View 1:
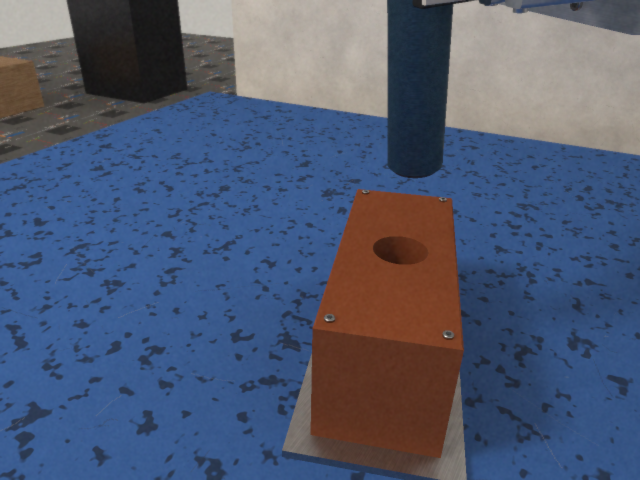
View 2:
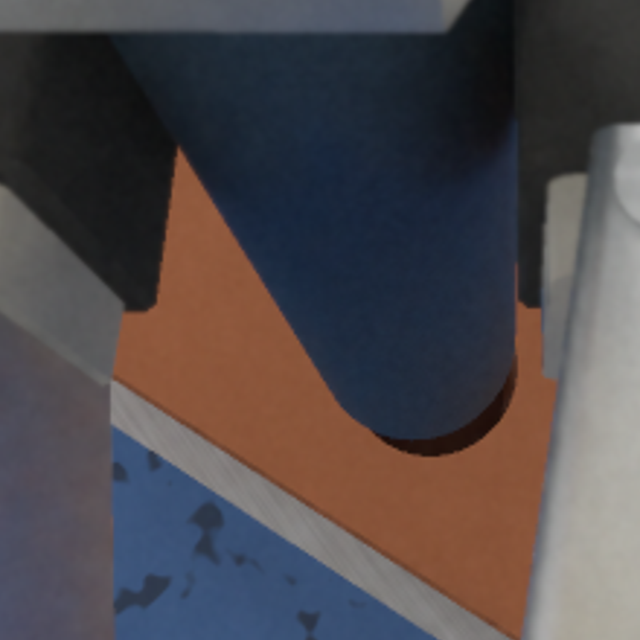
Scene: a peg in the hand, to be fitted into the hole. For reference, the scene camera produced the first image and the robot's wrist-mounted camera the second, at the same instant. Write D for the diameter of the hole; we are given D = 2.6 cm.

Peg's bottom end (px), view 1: [414, 167]
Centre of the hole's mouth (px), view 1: [400, 249]
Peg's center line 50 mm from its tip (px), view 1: [418, 47]
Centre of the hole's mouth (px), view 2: [432, 366]
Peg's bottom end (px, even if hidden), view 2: [418, 341]
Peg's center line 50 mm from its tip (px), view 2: [375, 188]
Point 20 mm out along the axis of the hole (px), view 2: [430, 349]
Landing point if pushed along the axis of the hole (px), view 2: [425, 377]
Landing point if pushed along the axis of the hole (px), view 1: [404, 250]

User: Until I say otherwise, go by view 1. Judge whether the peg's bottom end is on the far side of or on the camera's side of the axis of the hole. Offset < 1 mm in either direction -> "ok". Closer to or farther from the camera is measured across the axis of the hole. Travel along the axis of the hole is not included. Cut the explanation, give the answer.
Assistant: ok

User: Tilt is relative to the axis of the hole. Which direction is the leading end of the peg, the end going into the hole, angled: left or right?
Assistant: right

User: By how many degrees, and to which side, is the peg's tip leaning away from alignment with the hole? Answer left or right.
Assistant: 5 degrees, right

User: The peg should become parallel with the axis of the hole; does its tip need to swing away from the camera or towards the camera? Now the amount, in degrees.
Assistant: Towards, 6°

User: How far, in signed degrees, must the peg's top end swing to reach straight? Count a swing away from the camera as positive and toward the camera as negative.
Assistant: +6°
